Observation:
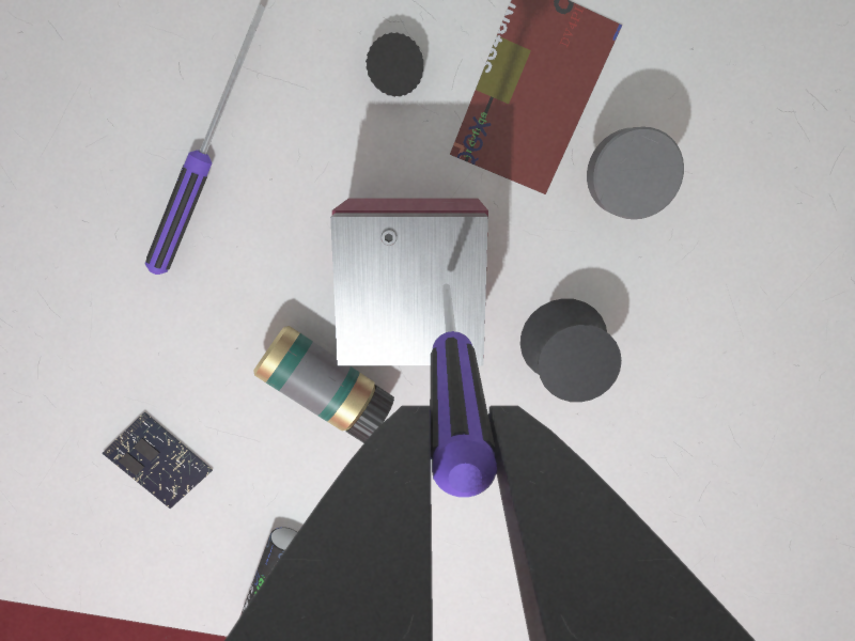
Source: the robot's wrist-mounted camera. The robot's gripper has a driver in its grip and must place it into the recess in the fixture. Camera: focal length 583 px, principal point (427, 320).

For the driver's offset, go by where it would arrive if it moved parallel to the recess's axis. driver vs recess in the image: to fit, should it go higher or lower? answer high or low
high
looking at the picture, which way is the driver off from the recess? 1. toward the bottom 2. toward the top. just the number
1
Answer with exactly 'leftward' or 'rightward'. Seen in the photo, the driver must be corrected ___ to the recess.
leftward
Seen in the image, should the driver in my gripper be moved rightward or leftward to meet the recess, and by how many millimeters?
Leftward, 24 mm
